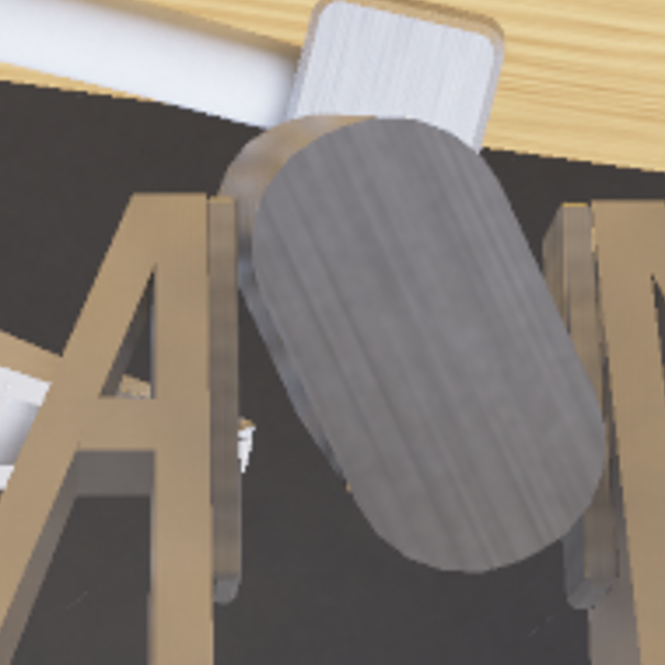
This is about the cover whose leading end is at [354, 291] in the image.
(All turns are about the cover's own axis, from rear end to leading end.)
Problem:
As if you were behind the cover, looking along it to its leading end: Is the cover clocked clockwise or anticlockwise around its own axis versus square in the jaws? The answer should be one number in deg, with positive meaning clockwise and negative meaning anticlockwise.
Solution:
-26
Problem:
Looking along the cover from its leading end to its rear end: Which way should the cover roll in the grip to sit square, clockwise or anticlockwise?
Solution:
anticlockwise
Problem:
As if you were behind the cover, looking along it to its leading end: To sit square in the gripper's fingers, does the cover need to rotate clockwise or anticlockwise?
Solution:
clockwise
